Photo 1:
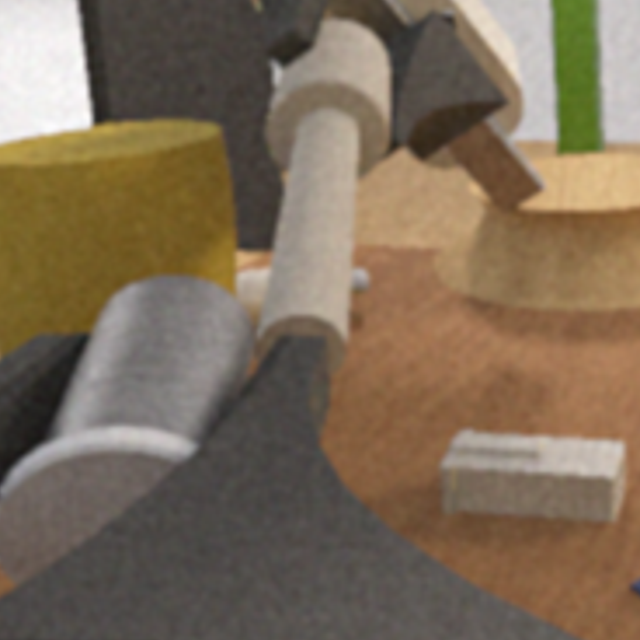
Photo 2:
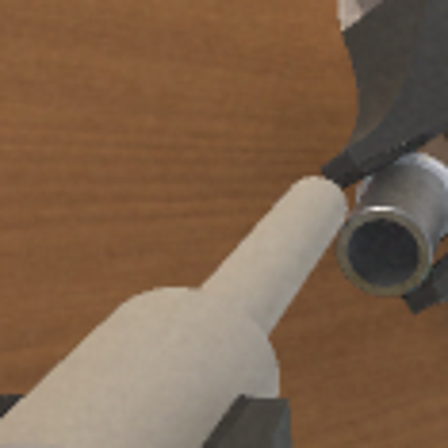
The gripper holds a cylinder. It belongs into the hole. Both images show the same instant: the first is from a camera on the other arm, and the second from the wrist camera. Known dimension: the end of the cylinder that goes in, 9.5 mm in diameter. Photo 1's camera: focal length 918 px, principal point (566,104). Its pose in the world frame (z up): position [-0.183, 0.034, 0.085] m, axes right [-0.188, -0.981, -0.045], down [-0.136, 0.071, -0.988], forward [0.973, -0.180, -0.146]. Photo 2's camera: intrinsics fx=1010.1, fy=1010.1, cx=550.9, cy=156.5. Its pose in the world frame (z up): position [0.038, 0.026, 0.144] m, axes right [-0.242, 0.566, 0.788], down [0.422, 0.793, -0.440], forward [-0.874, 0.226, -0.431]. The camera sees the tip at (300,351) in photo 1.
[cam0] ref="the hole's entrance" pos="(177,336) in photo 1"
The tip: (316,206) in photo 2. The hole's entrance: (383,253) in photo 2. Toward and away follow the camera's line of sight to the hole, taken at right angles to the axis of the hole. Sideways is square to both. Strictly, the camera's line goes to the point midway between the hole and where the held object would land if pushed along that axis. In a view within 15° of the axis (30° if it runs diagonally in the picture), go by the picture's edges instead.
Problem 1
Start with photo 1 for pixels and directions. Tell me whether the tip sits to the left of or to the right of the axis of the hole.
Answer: Right
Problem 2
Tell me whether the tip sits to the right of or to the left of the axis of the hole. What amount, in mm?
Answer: Right, 13 mm
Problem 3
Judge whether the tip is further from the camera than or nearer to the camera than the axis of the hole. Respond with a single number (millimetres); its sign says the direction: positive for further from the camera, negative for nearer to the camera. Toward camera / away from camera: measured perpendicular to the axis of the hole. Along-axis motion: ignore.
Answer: 0
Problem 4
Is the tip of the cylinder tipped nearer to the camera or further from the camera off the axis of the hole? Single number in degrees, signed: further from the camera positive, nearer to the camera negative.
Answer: 1
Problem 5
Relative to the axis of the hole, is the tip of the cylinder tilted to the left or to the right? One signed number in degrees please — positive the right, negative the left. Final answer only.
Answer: -1
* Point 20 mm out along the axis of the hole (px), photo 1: (208,235)
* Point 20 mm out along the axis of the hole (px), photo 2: (356,309)
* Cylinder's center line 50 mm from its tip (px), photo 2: (199,357)
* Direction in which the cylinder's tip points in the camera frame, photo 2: [0.02, -0.27, 0.96]
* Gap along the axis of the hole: 0 mm
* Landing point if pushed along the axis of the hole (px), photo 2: (316,205)
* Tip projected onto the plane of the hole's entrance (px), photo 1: (300,352)
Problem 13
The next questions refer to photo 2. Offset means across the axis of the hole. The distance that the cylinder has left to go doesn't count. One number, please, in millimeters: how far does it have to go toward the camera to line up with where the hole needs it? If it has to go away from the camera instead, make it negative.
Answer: -1 mm
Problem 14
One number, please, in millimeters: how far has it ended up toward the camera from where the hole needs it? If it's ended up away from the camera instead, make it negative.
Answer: +1 mm
